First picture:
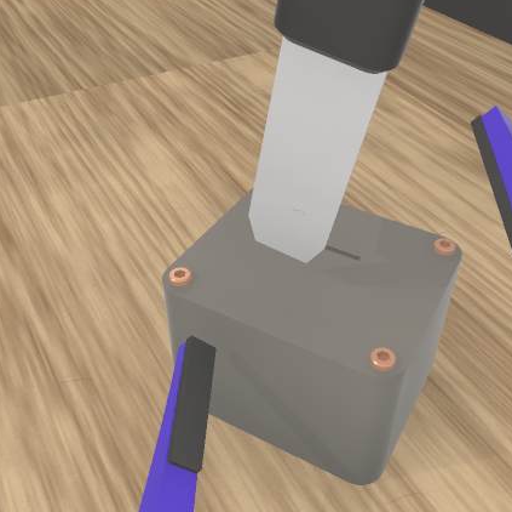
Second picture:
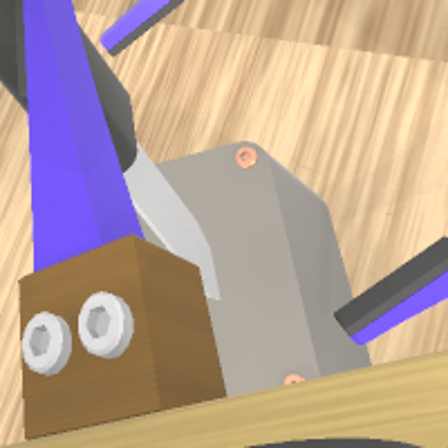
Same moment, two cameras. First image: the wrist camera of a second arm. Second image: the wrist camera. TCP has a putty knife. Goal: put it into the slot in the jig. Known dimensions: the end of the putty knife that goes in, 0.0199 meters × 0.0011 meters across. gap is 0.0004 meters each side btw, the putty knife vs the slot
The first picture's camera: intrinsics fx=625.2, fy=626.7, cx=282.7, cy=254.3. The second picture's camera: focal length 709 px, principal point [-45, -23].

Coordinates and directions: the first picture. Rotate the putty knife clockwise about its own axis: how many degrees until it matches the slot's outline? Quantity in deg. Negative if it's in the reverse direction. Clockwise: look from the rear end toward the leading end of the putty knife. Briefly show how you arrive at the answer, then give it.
Across its leading end, its midline runs from [256, 239] to [306, 262]
Matched to the slot, that would run from [257, 238] to [305, 264]
So it's rolled about 6° counterclockwise
Final answer: +6
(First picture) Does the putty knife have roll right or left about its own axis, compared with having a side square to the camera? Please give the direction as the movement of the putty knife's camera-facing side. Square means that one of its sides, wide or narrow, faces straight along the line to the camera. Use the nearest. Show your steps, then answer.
Across its leading end, its midline runs from [256, 239] to [306, 262]
Square to the camera, that would run from [254, 243] to [308, 258]
So it's rolled about 11° left
Final answer: left
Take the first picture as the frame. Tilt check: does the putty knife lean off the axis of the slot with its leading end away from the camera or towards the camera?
away
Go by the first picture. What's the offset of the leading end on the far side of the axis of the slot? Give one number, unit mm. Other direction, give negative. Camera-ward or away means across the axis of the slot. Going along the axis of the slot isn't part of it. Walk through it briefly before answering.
The first picture: leading end at [281, 251], slot at [326, 246]
The second picture: leading end at [214, 273], slot at [159, 285]
Let g be the gap along the axis, d the offset away from the first picture's camera, and s the offset to the right in the first picture
s ≈ -11.7 mm
In the first picture it looks -2.2 mm out along the axis: 0.78 g + 0.62 d + 0.03 s = -2.2
In the second picture it looks -8.3 mm across the axis (down is positive): 0.82 d - 0.57 s = -8.3
Solving: g = 12.1 mm, d = -18.3 mm
Final answer: -18.3
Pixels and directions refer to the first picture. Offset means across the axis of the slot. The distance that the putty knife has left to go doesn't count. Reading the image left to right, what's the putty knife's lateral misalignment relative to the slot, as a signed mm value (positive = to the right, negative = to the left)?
-11.7 mm
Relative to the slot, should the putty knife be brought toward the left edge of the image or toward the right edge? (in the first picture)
It should be brought toward the right edge.
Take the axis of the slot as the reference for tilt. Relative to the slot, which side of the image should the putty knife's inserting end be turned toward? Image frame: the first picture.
Right
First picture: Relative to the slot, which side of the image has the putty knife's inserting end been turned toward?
Left
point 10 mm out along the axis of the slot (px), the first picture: [328, 217]
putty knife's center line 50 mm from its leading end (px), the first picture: [326, 84]
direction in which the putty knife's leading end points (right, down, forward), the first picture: [-0.17, 0.62, 0.77]
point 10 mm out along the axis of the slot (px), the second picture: [141, 276]
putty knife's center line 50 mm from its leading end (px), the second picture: [126, 160]
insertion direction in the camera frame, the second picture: [0.66, 0.49, 0.57]
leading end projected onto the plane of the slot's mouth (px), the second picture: [235, 285]
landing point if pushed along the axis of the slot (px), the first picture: [280, 287]
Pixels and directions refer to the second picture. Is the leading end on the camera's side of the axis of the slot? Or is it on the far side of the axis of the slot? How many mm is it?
camera's side, 19.7 mm
